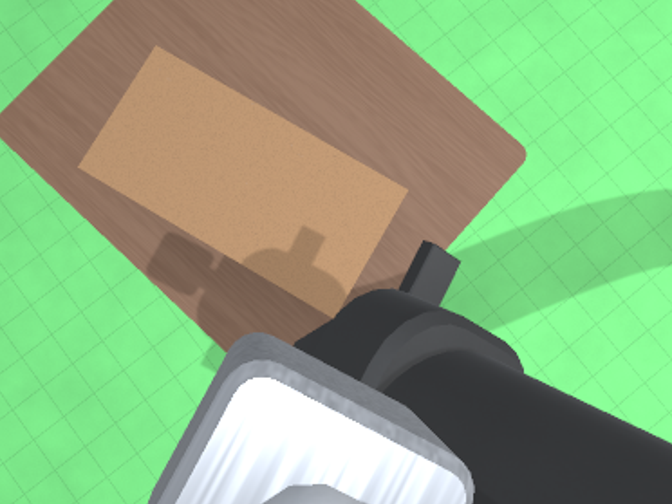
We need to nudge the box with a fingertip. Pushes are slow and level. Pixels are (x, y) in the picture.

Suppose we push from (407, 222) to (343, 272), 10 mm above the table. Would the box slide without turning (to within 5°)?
No.

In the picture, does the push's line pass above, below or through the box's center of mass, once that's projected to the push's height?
Below it

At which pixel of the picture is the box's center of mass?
(250, 191)
